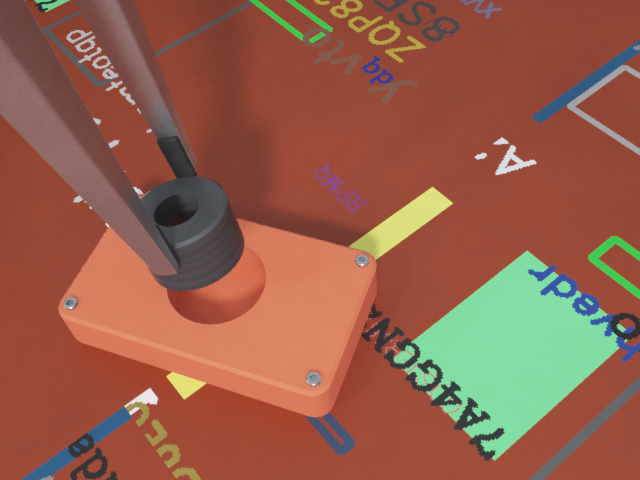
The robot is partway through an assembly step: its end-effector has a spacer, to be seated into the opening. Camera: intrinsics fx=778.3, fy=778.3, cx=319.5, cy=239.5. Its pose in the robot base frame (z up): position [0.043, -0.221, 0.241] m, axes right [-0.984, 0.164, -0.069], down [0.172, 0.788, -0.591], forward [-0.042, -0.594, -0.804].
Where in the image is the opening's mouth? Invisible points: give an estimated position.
[216, 280]

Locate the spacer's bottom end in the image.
[197, 253]

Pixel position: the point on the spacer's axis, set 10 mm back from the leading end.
[186, 231]

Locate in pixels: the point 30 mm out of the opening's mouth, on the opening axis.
[200, 230]

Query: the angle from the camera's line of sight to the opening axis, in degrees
35

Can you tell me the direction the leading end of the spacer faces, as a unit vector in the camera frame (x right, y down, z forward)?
[0.21, 0.68, 0.70]

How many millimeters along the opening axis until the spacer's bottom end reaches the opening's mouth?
29.6 mm

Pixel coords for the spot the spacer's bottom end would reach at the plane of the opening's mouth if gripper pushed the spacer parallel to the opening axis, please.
[213, 301]

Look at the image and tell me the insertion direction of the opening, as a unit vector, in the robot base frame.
[0.00, 0.00, -1.00]

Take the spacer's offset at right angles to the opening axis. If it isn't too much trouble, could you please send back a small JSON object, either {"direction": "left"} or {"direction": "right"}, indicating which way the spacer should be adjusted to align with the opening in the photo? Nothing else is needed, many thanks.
{"direction": "right"}

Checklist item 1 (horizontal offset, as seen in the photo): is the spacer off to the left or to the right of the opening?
Left

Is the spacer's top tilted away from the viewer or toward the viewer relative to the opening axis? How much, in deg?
10° away

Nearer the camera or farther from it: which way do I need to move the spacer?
Farther from it.

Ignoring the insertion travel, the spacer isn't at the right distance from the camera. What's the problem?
It's too close to the camera.

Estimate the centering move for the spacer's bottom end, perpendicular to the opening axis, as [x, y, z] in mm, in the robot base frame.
[-1.7, -8.5, 0.0]

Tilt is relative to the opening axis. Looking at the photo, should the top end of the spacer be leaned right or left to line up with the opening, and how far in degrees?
Right, 5°

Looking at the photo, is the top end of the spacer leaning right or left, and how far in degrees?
Left, 5°
